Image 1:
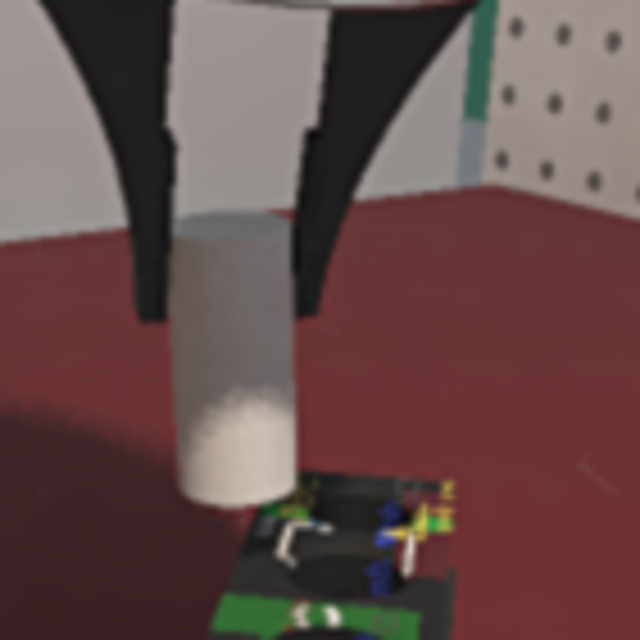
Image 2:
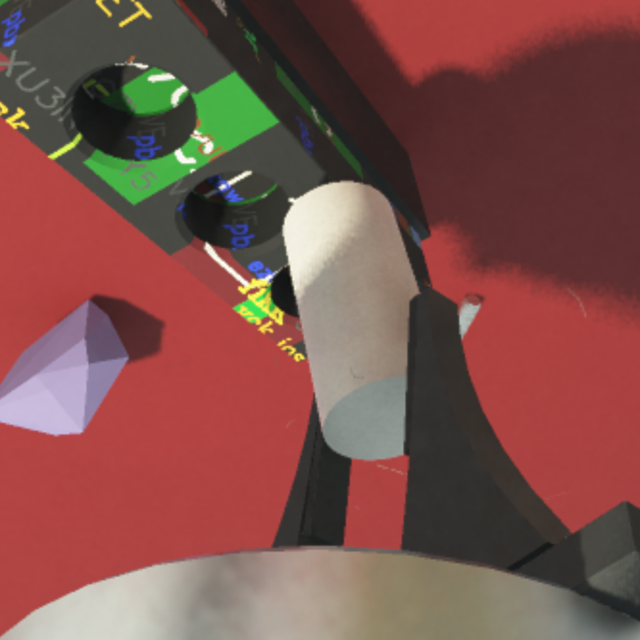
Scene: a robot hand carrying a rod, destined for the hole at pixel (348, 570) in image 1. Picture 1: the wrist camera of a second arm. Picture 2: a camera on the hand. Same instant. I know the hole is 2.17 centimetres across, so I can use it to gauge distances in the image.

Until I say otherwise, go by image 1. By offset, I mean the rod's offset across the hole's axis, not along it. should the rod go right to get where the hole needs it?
yes

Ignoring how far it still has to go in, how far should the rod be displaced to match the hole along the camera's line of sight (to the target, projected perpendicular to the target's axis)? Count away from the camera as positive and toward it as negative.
-3.8 mm

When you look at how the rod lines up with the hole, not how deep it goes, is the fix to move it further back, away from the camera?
No

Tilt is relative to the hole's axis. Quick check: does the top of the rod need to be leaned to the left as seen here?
No.

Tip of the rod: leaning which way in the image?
Right

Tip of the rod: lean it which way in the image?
Left
